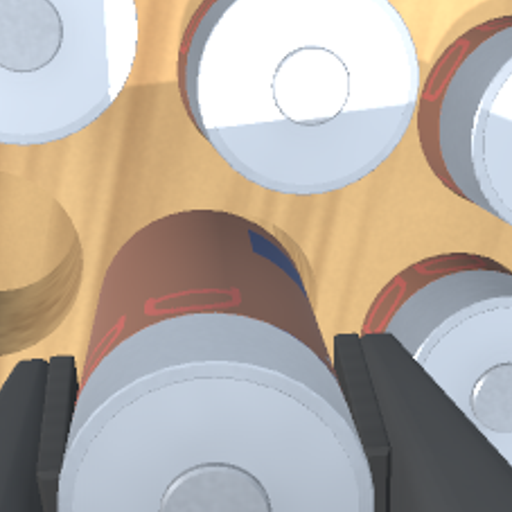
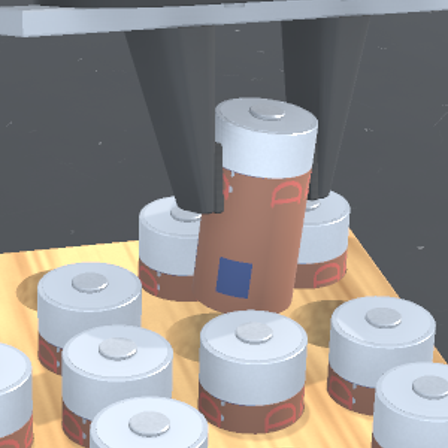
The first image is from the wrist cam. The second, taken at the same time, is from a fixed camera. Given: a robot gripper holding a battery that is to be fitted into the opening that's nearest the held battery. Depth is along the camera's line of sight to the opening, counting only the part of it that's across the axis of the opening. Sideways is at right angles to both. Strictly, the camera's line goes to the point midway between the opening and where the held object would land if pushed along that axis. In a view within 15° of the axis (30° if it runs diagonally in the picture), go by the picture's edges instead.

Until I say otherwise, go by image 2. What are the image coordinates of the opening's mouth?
[216, 337]

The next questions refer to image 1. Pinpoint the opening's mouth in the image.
[223, 304]

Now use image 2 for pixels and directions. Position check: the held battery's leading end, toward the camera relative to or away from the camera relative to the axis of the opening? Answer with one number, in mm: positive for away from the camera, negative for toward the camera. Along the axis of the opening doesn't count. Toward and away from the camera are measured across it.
-1.3

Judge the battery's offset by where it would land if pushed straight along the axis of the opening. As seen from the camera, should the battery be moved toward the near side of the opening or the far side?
far

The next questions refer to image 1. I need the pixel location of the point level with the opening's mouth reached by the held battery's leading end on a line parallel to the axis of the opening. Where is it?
[189, 277]

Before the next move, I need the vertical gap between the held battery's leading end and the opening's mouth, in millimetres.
13.5

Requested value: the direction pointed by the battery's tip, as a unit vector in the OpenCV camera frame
[0.03, -0.26, 0.97]

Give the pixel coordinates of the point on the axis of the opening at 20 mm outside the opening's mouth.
[248, 356]

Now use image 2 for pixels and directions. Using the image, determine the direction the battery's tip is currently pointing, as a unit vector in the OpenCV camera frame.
[-0.15, 0.93, 0.34]

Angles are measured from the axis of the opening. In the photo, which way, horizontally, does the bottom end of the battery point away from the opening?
Left

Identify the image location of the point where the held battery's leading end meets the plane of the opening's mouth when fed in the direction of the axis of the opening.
[239, 341]

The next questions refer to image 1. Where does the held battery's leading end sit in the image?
[202, 308]

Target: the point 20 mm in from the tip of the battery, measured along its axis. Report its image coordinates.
[206, 369]

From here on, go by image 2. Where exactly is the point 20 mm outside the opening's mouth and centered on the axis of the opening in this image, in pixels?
[218, 270]

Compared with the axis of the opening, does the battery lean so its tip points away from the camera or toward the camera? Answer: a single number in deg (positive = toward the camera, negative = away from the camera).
4

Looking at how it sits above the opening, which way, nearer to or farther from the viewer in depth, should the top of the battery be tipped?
Toward the viewer

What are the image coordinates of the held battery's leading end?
[241, 295]
